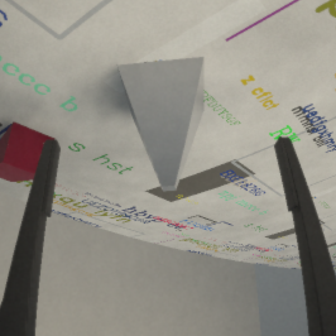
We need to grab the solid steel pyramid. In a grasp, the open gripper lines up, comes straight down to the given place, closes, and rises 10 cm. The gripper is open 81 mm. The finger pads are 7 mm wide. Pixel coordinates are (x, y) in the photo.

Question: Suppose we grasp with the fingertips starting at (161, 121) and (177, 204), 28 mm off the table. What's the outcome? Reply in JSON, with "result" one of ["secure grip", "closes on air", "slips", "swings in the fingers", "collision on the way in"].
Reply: {"result": "secure grip"}
